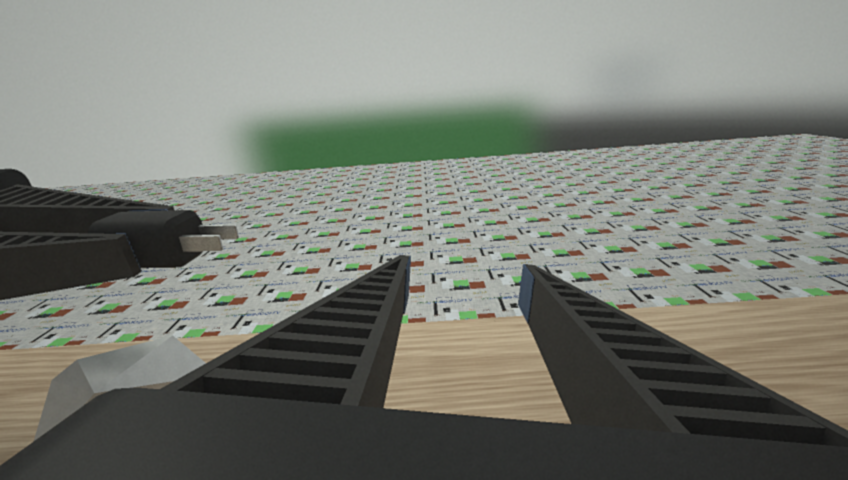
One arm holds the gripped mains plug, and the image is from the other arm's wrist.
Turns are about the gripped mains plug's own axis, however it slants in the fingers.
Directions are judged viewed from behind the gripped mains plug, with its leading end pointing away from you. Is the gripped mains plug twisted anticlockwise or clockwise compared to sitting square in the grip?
Anticlockwise
